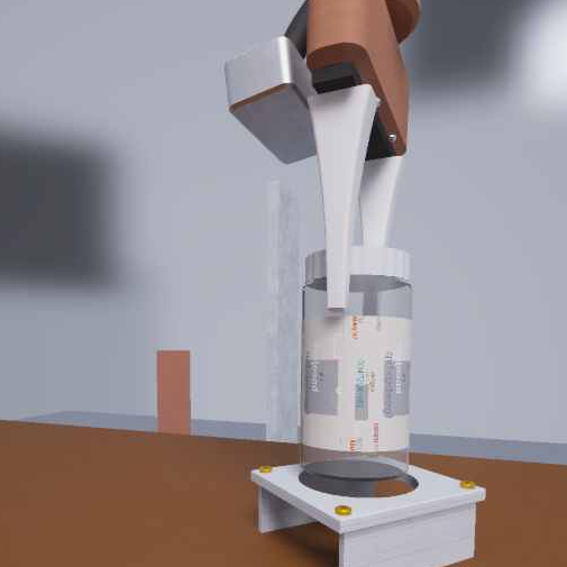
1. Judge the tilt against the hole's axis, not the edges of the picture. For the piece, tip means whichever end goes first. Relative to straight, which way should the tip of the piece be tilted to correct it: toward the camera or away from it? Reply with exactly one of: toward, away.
away

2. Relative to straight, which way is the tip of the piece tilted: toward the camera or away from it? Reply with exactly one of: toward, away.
toward

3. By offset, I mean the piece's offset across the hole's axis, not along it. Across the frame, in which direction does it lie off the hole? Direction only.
left

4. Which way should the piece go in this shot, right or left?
It should go right.
